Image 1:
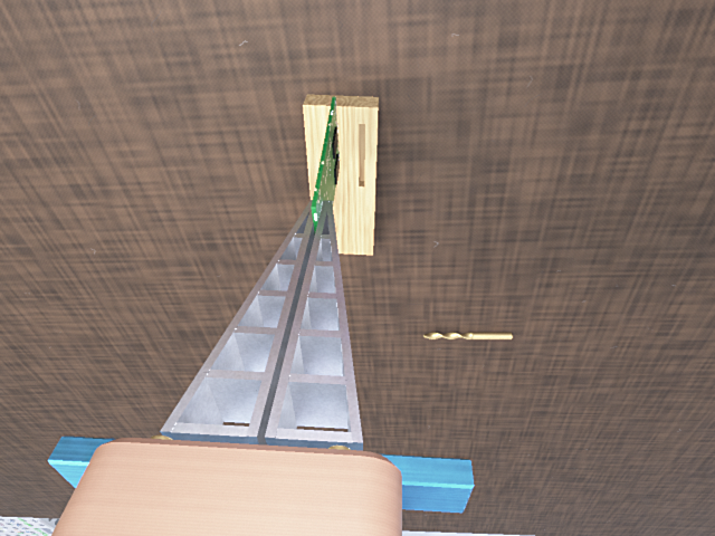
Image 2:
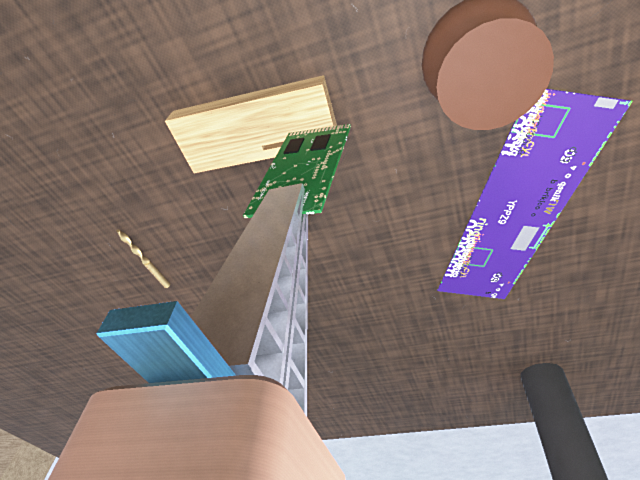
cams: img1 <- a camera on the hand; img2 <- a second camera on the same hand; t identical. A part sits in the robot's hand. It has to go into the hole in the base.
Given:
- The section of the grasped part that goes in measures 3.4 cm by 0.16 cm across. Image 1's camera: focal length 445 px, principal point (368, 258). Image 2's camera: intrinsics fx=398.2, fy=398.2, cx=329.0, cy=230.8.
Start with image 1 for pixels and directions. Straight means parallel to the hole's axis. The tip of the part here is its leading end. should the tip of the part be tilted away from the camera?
yes
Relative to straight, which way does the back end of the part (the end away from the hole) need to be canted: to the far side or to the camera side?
Camera side
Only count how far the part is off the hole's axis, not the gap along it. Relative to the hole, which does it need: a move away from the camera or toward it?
away
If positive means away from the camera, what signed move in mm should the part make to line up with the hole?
+18 mm
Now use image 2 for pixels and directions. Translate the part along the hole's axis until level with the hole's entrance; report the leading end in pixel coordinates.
(321, 117)
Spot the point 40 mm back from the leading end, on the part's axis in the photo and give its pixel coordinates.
(299, 173)
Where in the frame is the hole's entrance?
(291, 142)
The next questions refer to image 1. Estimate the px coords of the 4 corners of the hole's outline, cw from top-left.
(359, 123), (365, 123), (364, 186), (358, 186)
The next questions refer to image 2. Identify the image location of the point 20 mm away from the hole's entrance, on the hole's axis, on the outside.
(286, 160)
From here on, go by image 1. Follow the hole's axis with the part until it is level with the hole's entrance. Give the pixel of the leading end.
(339, 117)
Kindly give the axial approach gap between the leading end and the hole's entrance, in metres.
0.014 m
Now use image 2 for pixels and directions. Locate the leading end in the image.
(319, 129)
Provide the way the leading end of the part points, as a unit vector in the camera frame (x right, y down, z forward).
[0.21, -0.68, 0.71]
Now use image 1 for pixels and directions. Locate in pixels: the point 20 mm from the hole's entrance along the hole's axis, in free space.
(359, 177)
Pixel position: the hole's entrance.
(362, 156)
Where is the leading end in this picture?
(336, 130)
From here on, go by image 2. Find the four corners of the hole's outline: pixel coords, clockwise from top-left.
(261, 145), (320, 133), (321, 138), (263, 150)
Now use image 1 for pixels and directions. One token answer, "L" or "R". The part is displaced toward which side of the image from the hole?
L
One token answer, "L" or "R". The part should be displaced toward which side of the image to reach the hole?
R
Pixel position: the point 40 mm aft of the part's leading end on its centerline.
(326, 189)
